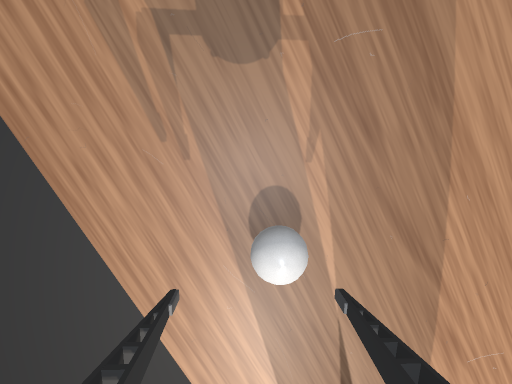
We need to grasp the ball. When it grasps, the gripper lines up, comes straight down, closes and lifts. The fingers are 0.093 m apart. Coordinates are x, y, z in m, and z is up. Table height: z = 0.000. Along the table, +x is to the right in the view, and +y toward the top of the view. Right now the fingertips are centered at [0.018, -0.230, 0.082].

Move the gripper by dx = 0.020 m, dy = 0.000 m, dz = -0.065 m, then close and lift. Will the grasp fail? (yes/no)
no

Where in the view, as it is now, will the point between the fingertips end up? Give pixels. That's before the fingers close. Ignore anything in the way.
[276, 248]

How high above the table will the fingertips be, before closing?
0.016 m

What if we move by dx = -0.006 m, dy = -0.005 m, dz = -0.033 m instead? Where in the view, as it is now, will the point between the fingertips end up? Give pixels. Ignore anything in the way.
[247, 273]

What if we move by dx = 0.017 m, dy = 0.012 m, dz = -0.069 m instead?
[273, 233]

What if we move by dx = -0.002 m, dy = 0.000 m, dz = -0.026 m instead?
[254, 271]

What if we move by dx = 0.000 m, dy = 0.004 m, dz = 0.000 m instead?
[258, 287]
